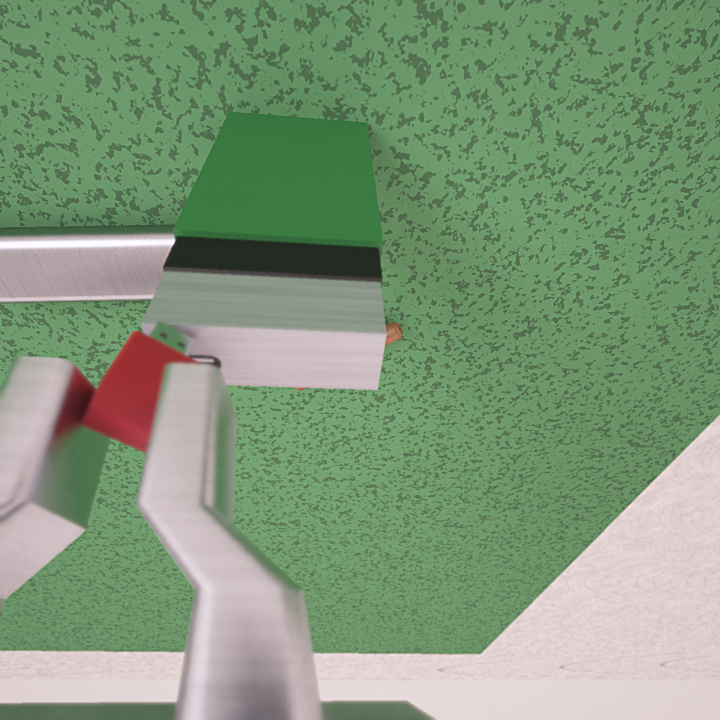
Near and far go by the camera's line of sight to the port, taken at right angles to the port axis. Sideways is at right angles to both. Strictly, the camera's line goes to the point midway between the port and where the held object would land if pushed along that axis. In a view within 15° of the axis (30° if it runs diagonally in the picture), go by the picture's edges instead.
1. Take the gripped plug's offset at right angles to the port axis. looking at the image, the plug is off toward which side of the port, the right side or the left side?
the left side
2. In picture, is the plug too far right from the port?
No
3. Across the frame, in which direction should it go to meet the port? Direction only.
right
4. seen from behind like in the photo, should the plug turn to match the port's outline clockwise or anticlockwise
anticlockwise
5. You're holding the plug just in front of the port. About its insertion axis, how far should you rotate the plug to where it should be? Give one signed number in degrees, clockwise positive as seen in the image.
-32°
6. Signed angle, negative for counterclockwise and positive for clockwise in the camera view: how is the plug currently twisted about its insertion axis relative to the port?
32°
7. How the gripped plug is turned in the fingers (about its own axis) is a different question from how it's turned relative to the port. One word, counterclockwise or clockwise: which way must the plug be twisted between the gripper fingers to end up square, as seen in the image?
counterclockwise
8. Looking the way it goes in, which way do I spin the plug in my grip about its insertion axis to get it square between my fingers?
Counterclockwise
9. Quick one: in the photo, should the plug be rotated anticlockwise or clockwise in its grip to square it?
It should be rotated anticlockwise in its grip.
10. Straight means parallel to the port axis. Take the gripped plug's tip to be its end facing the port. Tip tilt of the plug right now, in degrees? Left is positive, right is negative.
-6°
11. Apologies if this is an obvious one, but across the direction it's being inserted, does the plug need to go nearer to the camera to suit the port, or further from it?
further
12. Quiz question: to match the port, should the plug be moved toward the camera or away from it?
Away from it
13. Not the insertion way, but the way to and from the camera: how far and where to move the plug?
7.1 mm farther from the camera
